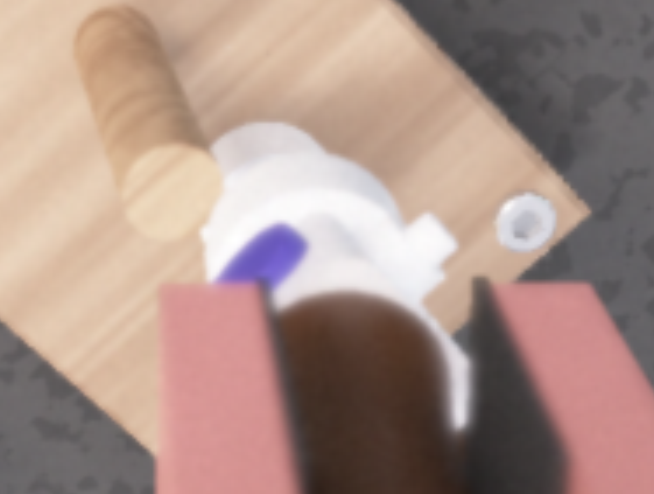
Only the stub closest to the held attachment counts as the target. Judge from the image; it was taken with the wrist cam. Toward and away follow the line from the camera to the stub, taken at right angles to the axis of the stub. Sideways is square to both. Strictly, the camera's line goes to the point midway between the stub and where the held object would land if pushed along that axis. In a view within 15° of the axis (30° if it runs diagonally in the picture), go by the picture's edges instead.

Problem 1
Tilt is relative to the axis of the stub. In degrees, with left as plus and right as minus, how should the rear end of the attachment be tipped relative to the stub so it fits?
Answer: -5°

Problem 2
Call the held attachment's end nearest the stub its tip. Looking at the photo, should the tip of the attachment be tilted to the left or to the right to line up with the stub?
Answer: To the left.

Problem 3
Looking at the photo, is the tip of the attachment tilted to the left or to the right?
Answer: To the right.

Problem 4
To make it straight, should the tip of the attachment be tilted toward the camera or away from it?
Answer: The tip should be tilted 7° toward the camera.

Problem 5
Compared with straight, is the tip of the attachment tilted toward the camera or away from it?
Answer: The tip is tilted 7° away from the camera.

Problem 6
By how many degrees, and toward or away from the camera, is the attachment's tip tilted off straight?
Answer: 7 degrees, away from the camera.

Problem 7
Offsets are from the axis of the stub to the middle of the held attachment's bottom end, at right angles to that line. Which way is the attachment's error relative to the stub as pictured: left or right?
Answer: Right

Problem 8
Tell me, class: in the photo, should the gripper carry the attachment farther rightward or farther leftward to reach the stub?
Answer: It should carry it farther leftward.
